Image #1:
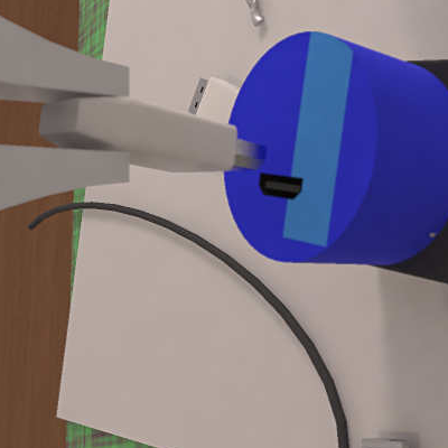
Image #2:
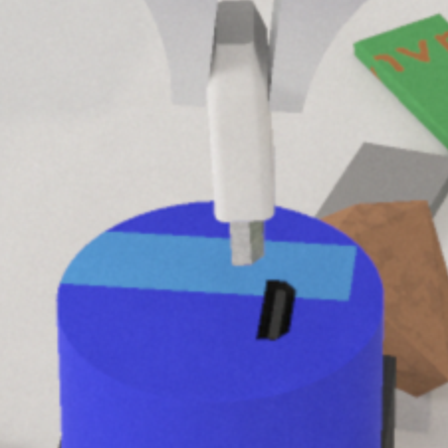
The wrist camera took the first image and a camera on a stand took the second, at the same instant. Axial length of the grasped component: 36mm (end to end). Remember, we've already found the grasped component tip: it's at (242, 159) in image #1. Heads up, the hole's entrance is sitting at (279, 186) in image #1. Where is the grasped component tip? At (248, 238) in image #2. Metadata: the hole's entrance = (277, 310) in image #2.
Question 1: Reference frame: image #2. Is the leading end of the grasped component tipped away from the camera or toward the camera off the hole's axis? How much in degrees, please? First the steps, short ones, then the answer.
If it were straight, the grasped component would be seen about 53° from end-on
It's seen about 56° from end-on
Its rear end leans 56 - 53 = 3° away from the camera, so its leading end points toward the camera
Answer: toward, 3°
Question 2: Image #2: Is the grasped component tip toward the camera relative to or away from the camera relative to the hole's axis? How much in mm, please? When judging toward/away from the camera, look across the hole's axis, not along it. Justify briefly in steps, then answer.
Image #2: leading end at (248, 238), hole at (277, 310)
Image #1: leading end at (242, 159), hole at (279, 186)
Let g be the gap along the axis, d the offset away from image #2's camera, and s the offset to the right in image #2
s ≈ -4.1 mm
In image #2 it looks 10.2 mm out along the axis: 0.79 g + 0.62 d = 10.2
In image #1 it looks 7.7 mm out along the axis: 0.78 g - 0.63 d - 0.06 s = 7.7
Solving: g = 11.3 mm, d = 2.1 mm
Answer: away, 2.1 mm
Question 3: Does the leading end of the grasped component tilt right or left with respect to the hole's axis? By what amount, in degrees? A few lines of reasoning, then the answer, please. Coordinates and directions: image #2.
Leading end at (248, 238)
30 mm back along its center line: (237, 60)
If it were straight, that would be at (248, 66)
The difference has a component of 10.9 px left
At about 7.19 px/mm, that's 10.9 / 7.19 = 1.5 mm
Its rear end leans asin(1.5 / 30) = 3° that way, so its leading end points right
Answer: right, 3°
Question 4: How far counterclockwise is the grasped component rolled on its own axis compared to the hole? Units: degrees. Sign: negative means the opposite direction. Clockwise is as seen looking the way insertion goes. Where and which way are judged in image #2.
+6
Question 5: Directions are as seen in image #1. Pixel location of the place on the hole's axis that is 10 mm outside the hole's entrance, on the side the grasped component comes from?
(240, 181)
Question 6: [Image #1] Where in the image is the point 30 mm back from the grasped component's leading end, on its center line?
(97, 125)
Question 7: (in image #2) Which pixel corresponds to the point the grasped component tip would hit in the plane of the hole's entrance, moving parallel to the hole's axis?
(249, 301)
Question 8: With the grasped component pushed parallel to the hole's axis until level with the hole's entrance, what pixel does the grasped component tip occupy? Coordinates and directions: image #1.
(287, 166)
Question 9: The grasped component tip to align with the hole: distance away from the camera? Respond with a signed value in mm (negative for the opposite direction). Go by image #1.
+1.7
